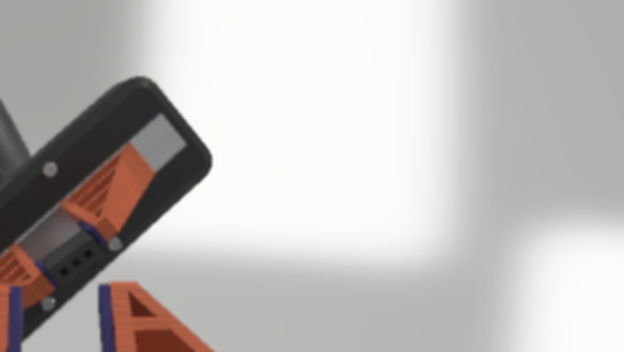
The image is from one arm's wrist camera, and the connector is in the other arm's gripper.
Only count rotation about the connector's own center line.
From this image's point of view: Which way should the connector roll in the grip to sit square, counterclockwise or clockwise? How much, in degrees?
5.9° counterclockwise
